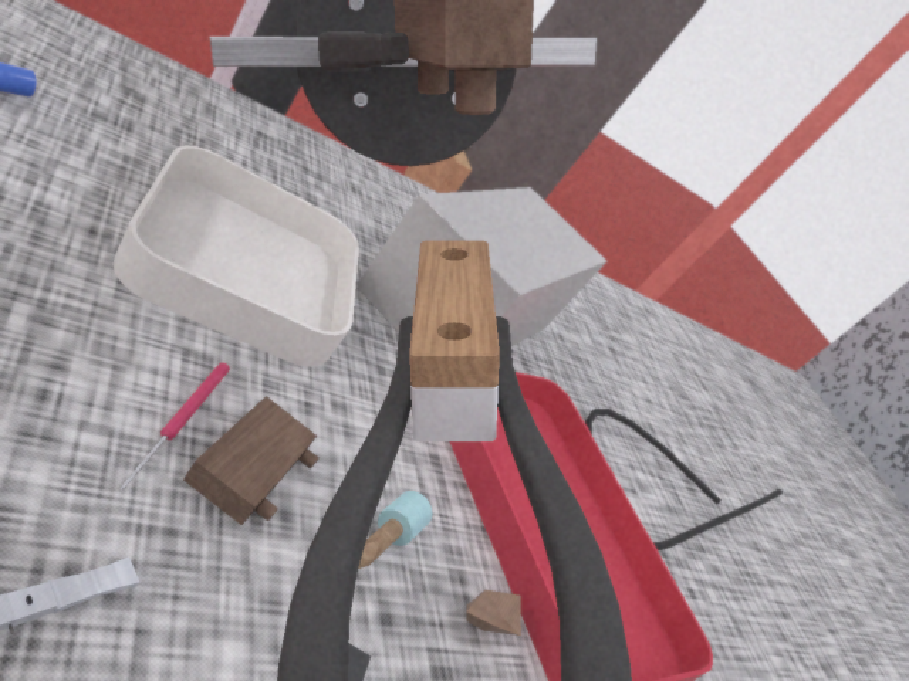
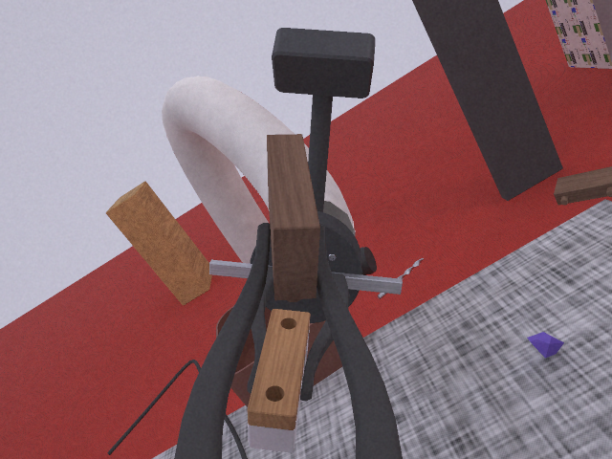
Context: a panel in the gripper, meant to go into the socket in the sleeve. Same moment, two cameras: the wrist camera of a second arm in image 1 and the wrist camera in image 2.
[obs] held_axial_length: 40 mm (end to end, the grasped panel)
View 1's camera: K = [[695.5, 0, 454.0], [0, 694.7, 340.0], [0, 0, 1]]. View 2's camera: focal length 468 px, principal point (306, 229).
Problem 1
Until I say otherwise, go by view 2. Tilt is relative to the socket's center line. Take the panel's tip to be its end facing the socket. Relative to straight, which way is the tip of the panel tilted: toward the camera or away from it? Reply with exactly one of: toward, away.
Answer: away

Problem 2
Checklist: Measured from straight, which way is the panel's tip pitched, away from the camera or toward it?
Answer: The tip is pitched 7° away from the camera.

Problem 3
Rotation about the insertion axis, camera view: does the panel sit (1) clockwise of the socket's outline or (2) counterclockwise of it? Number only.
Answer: 2

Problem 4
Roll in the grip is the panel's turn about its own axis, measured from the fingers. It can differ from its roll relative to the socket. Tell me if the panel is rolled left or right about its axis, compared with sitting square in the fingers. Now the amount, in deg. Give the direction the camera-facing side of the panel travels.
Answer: Right, 5°

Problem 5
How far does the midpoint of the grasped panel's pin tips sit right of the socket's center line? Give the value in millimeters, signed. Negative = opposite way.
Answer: 1.6

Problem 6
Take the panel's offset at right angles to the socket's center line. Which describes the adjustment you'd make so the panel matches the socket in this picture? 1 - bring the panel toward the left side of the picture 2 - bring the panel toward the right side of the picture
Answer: 1

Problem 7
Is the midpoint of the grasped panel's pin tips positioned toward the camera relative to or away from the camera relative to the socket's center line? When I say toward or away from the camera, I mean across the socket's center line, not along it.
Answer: Away

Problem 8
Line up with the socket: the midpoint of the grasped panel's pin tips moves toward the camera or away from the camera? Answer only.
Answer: Toward
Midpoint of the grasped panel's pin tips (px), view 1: (451, 101)
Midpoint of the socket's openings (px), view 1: (454, 288)
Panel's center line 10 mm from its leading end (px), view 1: (451, 47)
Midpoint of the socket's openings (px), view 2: (282, 355)
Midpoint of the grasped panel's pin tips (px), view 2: (289, 258)
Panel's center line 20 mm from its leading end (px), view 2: (289, 219)
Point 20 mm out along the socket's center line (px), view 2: (283, 321)
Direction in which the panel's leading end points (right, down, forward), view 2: [-0.03, 0.77, 0.64]
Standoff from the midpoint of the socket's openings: 46.6 mm
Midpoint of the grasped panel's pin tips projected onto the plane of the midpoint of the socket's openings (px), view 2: (286, 342)
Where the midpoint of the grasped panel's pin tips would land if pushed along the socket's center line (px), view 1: (451, 304)

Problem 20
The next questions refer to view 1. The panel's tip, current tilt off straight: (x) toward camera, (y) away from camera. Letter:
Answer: x

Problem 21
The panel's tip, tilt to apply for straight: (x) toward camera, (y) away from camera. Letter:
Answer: y
